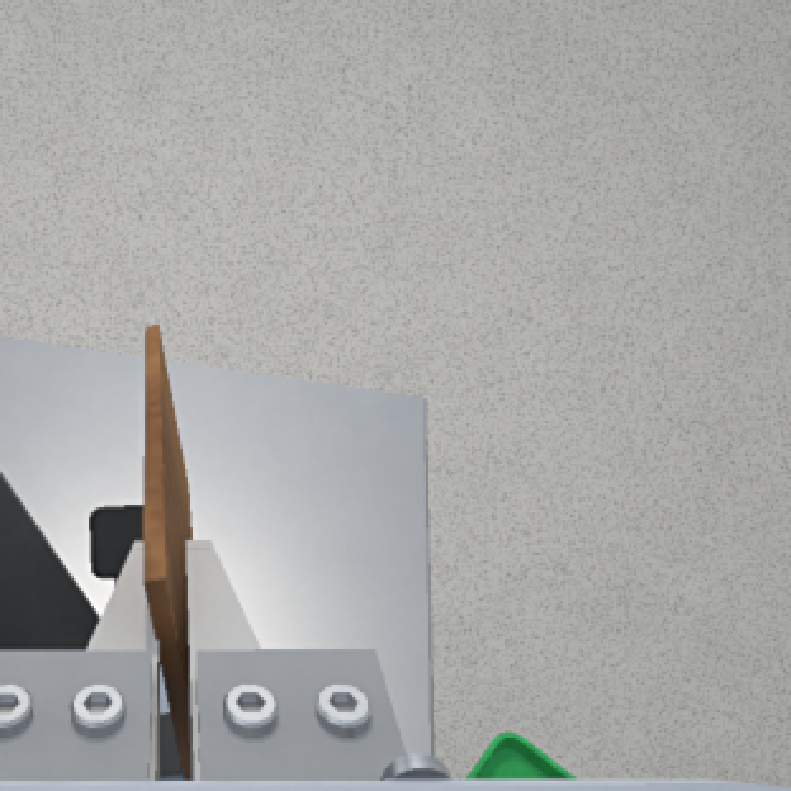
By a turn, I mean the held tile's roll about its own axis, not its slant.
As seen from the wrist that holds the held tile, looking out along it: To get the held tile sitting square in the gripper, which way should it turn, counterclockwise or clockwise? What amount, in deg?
Clockwise, 9.1°
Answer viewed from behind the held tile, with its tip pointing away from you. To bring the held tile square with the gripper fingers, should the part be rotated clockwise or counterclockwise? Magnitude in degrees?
Clockwise, 9.1°
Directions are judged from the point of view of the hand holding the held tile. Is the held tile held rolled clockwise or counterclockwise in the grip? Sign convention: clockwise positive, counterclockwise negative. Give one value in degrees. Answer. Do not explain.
-9.1
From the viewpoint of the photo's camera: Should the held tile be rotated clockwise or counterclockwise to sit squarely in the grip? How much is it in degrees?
Clockwise, 9.1°
